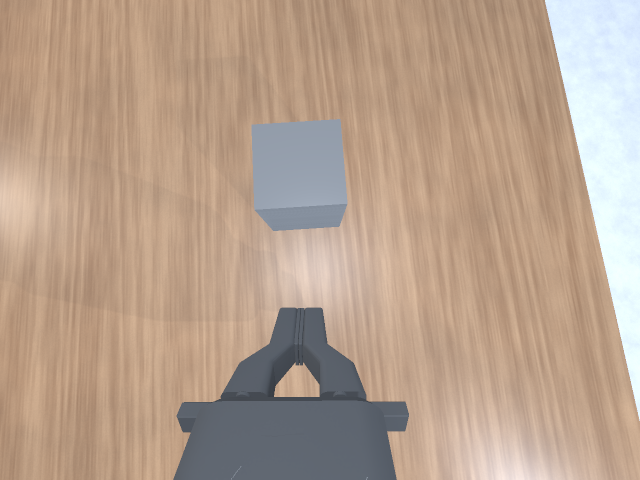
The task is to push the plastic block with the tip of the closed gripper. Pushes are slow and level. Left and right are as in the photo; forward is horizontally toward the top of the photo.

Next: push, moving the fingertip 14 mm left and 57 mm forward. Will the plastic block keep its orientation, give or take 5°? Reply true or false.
false

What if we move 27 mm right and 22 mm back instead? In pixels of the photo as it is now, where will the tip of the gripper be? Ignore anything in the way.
(352, 360)

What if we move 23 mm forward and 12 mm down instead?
(303, 276)

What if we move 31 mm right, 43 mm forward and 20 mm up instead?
(361, 235)

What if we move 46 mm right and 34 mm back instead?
(388, 384)
